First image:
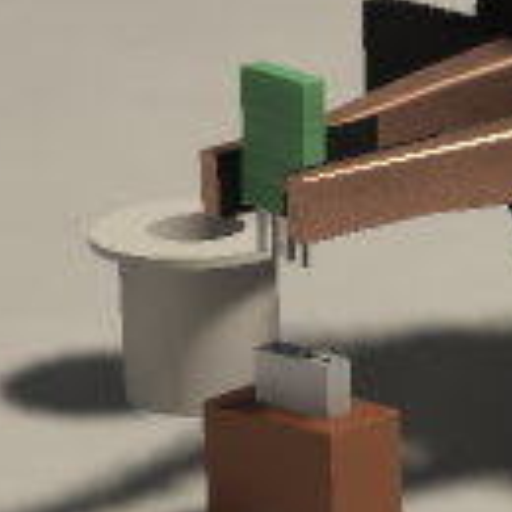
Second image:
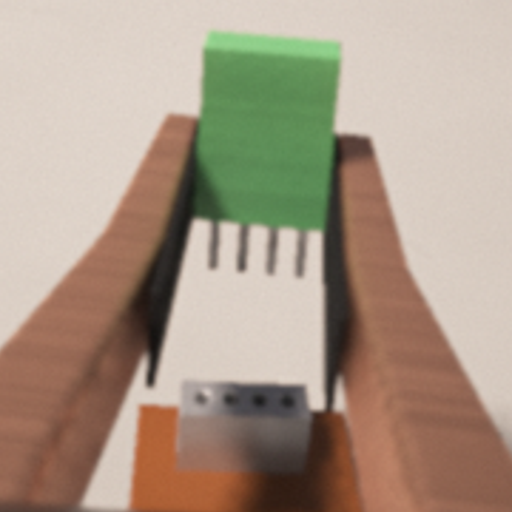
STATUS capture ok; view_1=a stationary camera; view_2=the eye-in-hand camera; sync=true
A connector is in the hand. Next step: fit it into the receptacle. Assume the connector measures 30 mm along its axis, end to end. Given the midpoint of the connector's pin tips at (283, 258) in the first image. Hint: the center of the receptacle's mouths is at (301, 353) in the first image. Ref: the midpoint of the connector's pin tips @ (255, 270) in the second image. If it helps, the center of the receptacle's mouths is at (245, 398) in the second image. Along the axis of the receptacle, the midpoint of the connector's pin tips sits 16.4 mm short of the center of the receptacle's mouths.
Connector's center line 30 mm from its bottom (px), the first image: (282, 72)
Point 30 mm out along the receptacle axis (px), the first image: (293, 170)
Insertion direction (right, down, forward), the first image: [0.04, 0.95, 0.31]
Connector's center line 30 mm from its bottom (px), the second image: (273, 44)
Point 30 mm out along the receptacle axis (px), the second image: (268, 187)
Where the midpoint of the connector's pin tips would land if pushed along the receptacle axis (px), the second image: (243, 379)
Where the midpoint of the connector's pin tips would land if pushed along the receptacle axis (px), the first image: (287, 358)

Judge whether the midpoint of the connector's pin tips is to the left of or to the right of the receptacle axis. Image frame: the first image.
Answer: Left

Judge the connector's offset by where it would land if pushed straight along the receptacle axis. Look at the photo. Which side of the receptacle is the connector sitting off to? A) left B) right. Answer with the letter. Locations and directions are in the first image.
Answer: A

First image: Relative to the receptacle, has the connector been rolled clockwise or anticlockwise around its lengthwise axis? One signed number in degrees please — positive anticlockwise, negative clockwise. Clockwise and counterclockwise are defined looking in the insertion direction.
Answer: -7

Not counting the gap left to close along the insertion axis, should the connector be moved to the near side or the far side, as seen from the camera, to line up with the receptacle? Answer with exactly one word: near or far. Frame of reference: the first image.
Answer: far

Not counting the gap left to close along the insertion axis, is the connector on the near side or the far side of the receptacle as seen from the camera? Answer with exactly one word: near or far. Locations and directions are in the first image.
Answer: near

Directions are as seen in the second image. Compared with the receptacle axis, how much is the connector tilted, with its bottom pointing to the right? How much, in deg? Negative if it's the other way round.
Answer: 2
